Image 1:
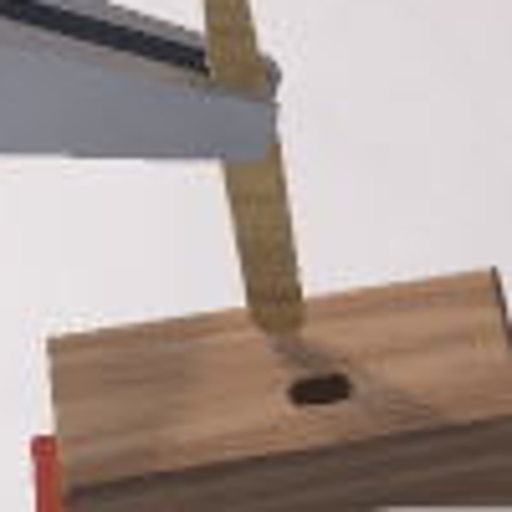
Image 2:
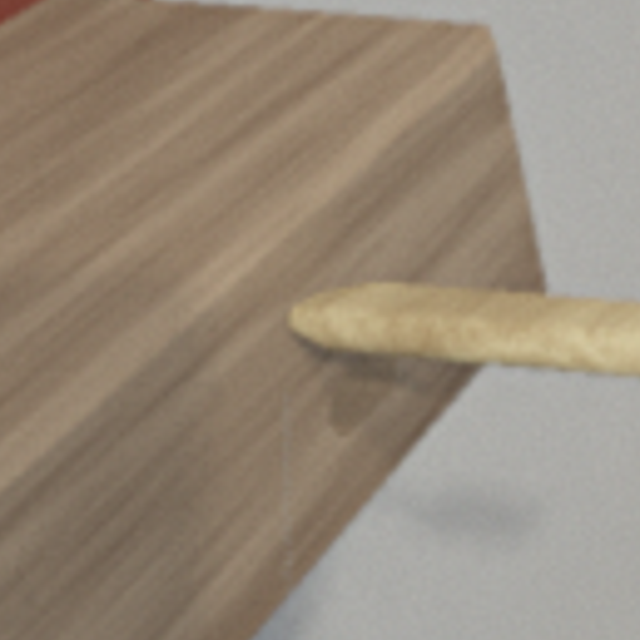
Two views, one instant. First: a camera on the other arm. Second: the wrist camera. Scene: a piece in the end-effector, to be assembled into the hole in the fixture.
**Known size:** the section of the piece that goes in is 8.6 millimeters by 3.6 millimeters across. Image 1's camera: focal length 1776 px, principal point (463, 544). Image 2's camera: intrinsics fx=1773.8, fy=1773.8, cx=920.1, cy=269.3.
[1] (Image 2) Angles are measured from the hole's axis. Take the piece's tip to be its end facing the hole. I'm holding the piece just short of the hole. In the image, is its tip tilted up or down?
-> Down
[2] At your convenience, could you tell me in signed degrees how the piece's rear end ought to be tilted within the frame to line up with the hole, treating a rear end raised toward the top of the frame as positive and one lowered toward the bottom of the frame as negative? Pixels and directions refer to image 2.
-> -2°
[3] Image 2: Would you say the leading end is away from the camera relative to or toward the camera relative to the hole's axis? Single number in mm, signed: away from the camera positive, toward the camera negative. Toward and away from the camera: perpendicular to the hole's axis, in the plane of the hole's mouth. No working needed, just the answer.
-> -10.5
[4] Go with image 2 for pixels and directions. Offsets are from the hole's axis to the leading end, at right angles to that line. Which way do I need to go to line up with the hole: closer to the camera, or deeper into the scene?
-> Deeper into the scene.
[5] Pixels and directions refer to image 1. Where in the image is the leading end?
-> (280, 333)
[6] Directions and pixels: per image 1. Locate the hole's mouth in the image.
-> (320, 390)
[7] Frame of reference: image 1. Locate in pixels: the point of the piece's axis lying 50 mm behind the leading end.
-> (242, 105)
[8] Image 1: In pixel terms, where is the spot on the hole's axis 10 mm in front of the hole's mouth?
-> (315, 355)
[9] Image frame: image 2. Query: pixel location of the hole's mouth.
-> (364, 388)
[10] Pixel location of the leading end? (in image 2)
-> (310, 312)
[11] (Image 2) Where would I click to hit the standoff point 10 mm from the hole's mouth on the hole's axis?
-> (470, 404)
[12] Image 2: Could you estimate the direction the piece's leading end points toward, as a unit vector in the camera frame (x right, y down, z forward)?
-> [-0.95, -0.06, 0.30]
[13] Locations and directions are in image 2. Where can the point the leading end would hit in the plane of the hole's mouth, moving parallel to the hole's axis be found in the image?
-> (300, 310)
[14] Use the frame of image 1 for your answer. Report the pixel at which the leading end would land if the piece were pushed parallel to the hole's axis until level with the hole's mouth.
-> (280, 336)
